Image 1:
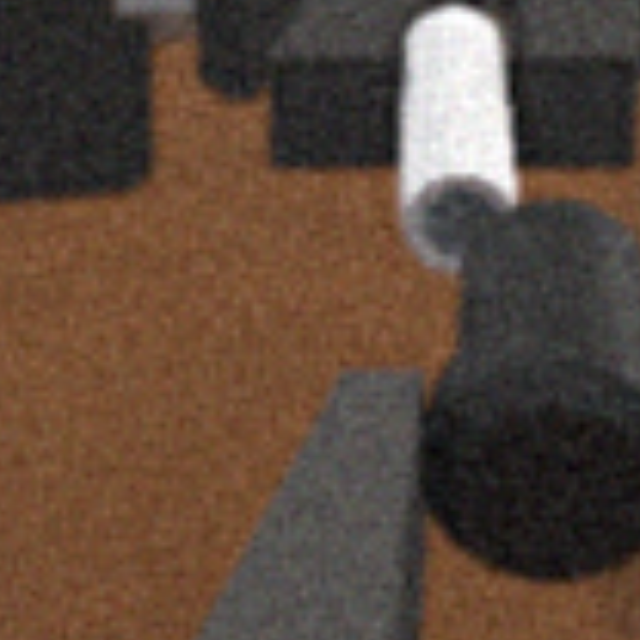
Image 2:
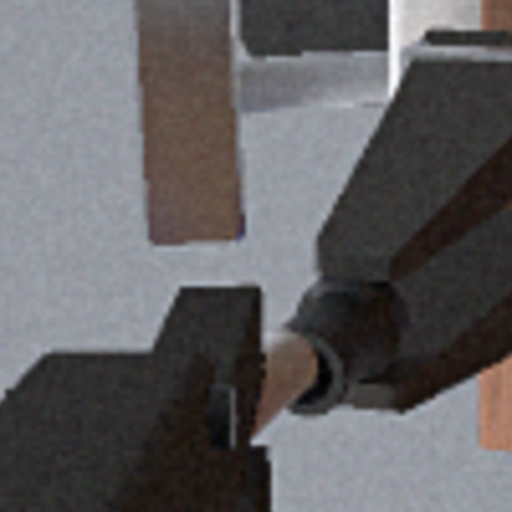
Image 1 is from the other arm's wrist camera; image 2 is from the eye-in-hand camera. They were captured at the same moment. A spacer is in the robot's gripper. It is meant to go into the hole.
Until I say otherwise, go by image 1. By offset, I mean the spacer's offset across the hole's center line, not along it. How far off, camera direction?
3.5 mm too far from the camera.

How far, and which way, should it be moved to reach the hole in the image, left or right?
6.8 mm right

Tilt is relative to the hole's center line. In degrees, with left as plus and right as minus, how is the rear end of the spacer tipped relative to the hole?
+3°

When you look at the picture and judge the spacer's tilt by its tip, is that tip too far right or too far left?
The tip is too far right.
